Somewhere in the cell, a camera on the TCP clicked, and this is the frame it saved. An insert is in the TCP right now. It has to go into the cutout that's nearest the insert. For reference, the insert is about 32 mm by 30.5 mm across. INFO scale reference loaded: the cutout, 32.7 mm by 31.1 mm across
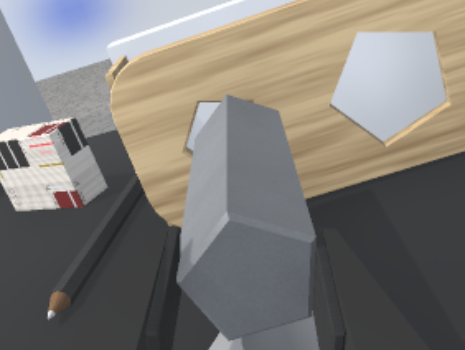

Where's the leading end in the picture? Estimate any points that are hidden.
(241, 136)
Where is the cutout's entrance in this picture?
(227, 138)
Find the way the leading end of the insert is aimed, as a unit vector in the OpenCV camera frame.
[-0.03, -0.39, 0.92]
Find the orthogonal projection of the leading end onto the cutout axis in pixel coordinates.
(226, 146)
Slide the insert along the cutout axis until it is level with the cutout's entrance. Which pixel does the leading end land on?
(241, 128)
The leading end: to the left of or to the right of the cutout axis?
Right
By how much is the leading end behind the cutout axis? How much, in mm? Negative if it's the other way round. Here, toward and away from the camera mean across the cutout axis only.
-4.1
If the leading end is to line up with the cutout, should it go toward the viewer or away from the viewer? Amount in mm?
4.1 mm away
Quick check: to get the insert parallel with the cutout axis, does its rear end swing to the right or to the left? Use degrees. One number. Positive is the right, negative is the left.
-1
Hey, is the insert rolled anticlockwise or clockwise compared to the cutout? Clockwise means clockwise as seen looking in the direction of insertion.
Clockwise
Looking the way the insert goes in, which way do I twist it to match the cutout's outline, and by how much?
Counterclockwise, 18°
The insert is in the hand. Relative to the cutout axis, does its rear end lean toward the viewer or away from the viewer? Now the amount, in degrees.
2° toward
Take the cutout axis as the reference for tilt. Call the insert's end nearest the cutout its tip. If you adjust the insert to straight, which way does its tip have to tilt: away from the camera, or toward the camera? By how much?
Toward the camera, 2 degrees
